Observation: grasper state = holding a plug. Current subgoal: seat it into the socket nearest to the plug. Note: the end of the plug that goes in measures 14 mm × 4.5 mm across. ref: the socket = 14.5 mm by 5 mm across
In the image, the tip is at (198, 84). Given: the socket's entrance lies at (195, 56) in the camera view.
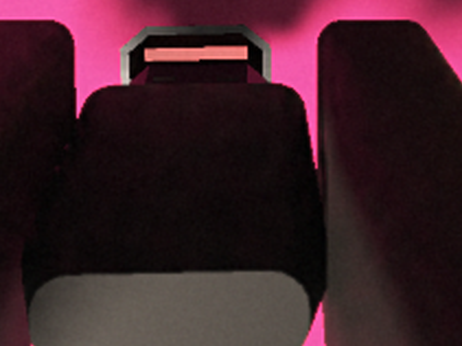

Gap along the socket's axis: 7 mm
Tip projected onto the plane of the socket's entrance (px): (203, 62)
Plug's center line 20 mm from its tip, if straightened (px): (182, 173)

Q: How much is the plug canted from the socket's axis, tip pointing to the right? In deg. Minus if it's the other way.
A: -1
